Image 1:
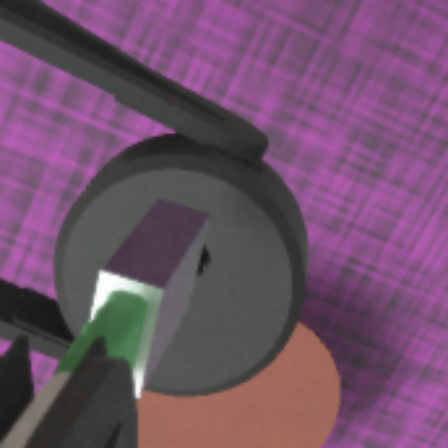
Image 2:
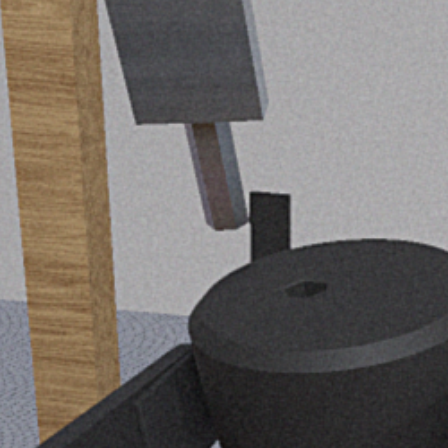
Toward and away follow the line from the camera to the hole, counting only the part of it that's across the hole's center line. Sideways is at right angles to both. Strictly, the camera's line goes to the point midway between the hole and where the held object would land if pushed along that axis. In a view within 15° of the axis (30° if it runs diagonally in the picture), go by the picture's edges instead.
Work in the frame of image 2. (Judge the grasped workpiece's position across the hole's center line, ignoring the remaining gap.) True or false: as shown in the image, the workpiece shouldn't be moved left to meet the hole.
True

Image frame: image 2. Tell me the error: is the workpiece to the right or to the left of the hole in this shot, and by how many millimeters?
To the left, 7.7 millimeters

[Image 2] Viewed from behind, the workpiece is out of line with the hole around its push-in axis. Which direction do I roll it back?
Clockwise

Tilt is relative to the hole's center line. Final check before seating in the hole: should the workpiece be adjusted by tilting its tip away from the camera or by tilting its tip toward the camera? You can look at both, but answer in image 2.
It should be adjusted by tilting its tip 3° toward the camera.

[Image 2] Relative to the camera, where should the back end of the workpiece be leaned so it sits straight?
Away from the camera
